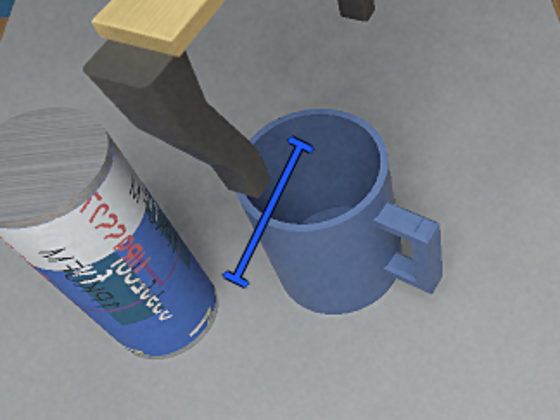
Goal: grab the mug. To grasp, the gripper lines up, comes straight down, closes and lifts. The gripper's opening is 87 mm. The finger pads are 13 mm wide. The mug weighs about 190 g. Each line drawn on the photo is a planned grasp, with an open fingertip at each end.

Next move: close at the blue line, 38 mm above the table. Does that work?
No
